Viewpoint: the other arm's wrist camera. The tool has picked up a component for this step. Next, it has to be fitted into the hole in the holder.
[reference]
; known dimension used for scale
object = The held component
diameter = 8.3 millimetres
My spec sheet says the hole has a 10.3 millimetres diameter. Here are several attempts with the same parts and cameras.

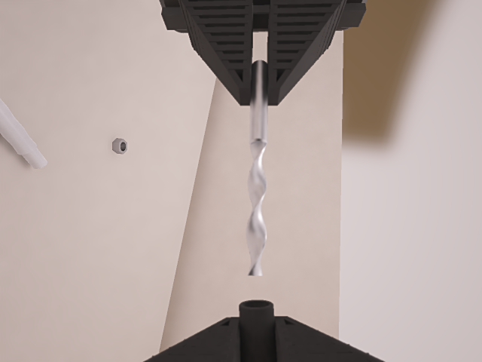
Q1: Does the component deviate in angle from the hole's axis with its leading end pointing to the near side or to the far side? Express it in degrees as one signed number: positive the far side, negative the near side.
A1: -4
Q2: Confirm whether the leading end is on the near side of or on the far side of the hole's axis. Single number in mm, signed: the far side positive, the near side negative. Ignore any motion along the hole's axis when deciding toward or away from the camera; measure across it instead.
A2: -6.0

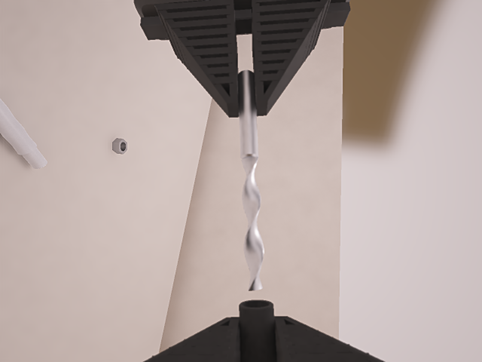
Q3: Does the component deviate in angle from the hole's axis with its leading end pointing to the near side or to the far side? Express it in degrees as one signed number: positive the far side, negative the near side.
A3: 0
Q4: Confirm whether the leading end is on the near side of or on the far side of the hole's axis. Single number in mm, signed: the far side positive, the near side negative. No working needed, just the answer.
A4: 0.0

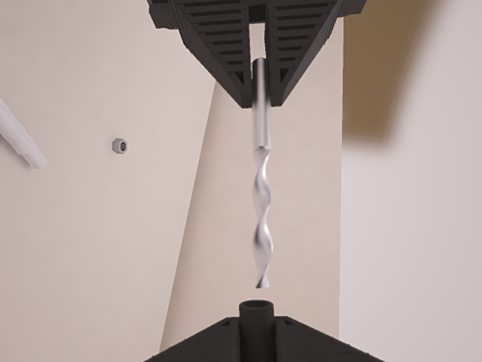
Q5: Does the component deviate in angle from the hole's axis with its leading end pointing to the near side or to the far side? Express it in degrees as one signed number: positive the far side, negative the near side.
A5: 1
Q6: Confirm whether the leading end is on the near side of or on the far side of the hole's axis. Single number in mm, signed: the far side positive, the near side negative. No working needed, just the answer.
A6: -3.8

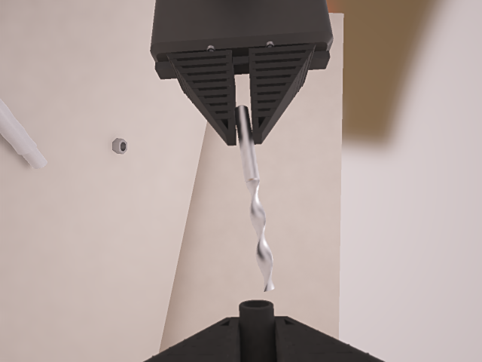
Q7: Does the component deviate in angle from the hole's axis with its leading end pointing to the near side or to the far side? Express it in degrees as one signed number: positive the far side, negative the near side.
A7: 1
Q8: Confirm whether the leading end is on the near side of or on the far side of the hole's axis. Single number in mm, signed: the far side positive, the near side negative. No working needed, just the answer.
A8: 23.3

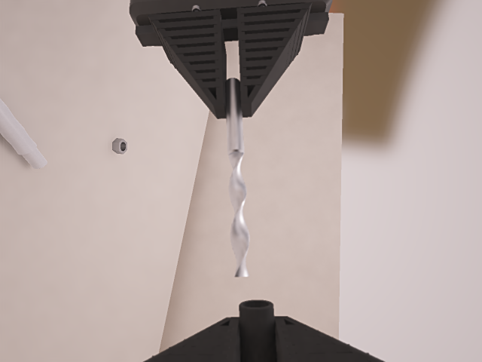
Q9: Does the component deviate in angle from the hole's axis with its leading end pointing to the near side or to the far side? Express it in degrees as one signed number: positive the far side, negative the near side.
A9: -6

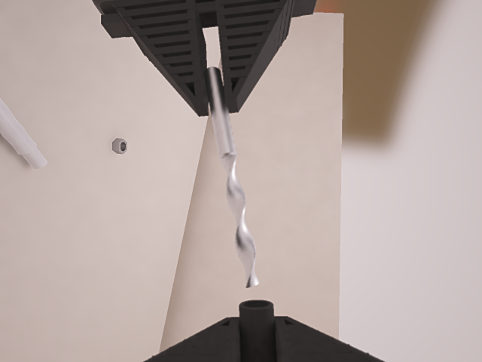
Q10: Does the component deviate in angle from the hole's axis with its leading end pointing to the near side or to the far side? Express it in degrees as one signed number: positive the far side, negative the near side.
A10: 3
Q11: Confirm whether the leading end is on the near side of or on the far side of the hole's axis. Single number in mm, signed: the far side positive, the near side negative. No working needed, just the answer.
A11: 1.2

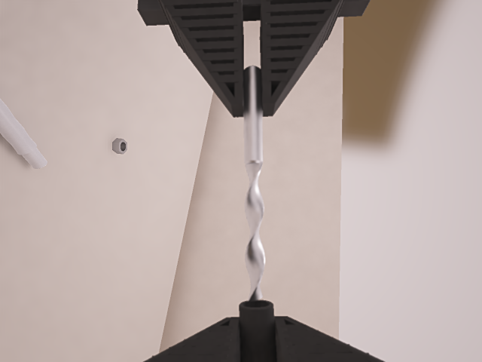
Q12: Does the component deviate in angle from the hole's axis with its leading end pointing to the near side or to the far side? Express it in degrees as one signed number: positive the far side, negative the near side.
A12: 6
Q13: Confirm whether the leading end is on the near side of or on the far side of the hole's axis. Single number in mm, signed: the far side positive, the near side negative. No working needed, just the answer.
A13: 1.6
